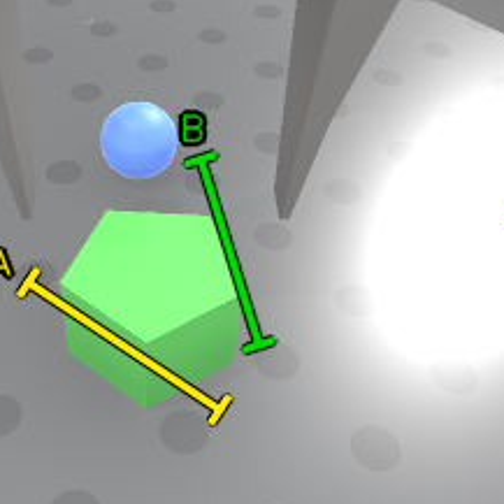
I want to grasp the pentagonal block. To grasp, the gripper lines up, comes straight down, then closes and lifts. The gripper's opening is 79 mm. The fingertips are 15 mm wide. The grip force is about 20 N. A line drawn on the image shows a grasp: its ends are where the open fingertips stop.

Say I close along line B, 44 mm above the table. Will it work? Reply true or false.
false
